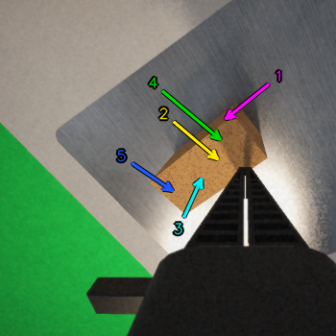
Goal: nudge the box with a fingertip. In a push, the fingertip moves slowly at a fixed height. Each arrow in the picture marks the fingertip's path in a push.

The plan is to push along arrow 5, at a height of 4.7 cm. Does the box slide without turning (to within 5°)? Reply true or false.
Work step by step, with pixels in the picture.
The push goes from (132, 163) to (171, 190).
In the picture, it goes mostly right.
The center of mass is at (212, 155). Projected to the push's height, it's at (208, 165).
The push's line passes below the center of mass.
Pushing right, below the center of mass, turns it counterclockwise.
Answer: false
